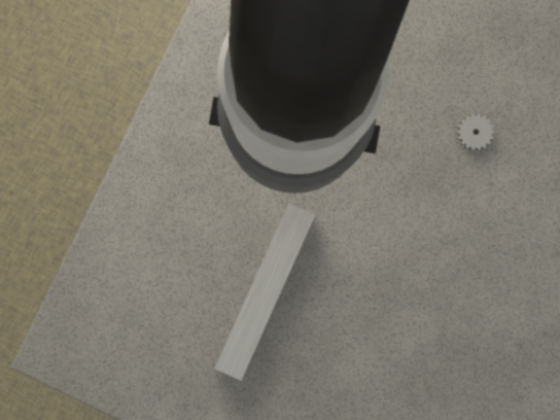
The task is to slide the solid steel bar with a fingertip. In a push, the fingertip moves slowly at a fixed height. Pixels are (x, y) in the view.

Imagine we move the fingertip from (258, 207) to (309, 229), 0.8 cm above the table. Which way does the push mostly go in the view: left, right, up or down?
right

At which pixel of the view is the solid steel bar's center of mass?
(265, 290)

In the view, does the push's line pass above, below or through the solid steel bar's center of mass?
Above it

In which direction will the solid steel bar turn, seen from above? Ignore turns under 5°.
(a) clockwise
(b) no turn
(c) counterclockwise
a
